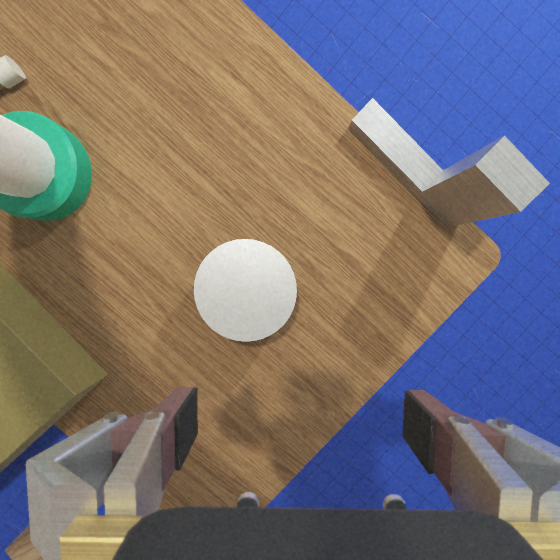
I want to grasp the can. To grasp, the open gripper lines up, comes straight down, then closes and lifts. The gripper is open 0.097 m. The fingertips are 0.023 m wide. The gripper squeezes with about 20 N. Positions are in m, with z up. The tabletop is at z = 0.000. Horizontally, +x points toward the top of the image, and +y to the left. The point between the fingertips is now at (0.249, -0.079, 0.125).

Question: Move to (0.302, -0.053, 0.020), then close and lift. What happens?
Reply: A finger hits the can on the way in.

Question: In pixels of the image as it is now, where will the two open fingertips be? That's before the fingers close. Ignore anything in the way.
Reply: (207, 282) and (317, 283)

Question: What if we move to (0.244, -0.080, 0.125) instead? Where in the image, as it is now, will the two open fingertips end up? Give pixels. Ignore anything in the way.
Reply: (200, 422) and (405, 425)
